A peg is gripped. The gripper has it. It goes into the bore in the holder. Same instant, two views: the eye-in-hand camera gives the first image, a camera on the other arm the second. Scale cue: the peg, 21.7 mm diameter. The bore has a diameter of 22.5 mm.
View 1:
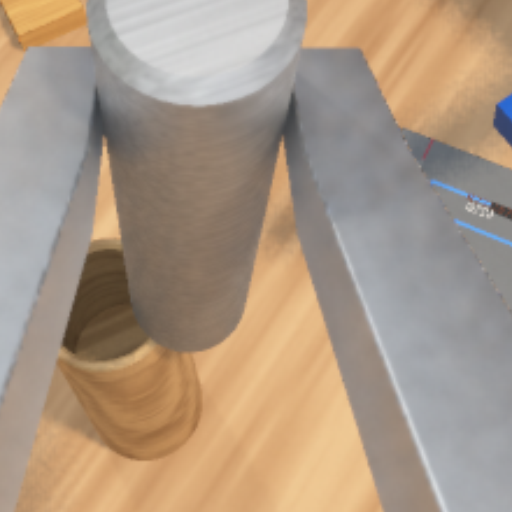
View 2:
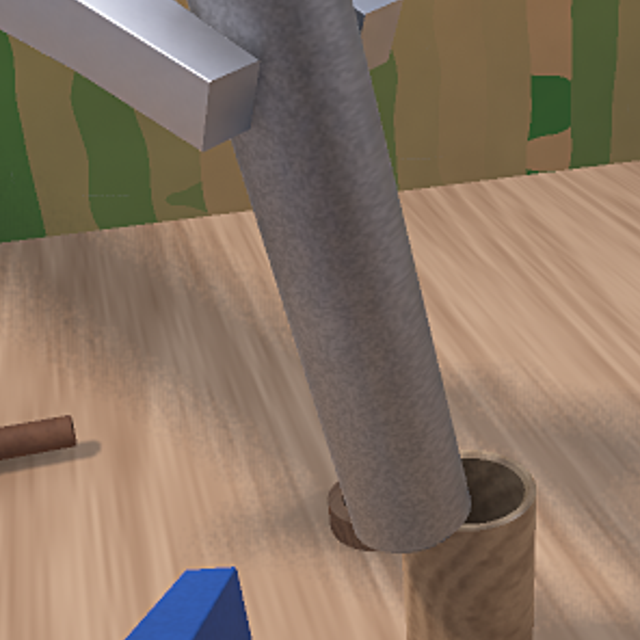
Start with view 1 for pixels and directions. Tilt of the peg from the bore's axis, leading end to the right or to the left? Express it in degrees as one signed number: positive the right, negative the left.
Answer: -3

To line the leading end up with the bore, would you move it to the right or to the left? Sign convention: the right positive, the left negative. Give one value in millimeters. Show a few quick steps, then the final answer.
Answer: Leading end at [188, 296], bore at [104, 301]
Gap along the axis ≈ 1.7 mm
Pushed straight in, it lands at [189, 299]
Its miss has a component of 80.6 px to the right
Scale that way ≈ 5.28 px/mm
Offset = 80.6 / 5.28 = 15.3 mm
Answer: -15.3

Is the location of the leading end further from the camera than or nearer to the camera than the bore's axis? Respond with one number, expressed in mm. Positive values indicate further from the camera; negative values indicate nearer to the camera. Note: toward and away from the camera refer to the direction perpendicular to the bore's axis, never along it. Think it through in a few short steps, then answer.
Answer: View 1: leading end at [188, 296], bore at [104, 301]
View 2: leading end at [414, 521], bore at [467, 486]
Let g be the gap along the axis, d the offset away from view 1's camera, and s the offset to the right in view 1
s ≈ 15.3 mm
In view 1 it looks -5.6 mm out along the axis: 0.42 g + 0.9 d - 0.08 s = -5.6
In view 2 it looks -6.2 mm out along the axis: 0.82 g - 0.16 d - 0.55 s = -6.2
Solving: g = 1.6 mm, d = -5.6 mm
Answer: -5.6

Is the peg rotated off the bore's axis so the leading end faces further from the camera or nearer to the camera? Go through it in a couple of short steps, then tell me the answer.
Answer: If it were straight, the peg would be seen about 24° from end-on
It's seen about 15° from end-on
Its upper end leans 24 - 15 = 9° nearer to the camera, so its leading end points further from the camera
Answer: Further

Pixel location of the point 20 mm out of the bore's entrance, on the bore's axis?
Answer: [86, 256]

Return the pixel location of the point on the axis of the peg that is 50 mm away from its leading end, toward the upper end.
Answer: [191, 205]

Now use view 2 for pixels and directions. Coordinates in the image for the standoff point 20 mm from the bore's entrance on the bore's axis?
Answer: [465, 397]

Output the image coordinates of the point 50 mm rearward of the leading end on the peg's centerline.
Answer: [346, 274]

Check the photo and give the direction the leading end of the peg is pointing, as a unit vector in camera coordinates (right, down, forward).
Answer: [0.17, 0.84, 0.52]

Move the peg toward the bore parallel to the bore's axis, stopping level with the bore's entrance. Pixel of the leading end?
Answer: [415, 529]

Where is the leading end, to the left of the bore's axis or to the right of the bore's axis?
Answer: Left

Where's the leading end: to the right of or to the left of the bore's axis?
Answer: Left
